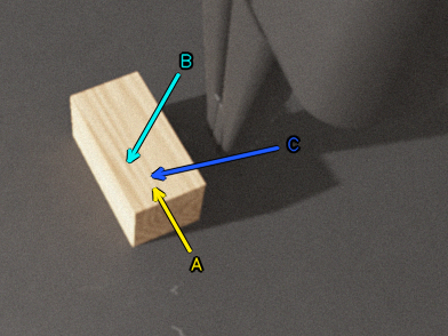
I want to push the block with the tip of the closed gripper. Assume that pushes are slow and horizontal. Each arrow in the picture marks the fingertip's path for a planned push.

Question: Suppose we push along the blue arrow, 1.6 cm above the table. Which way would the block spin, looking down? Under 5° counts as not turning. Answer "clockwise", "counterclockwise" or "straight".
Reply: clockwise
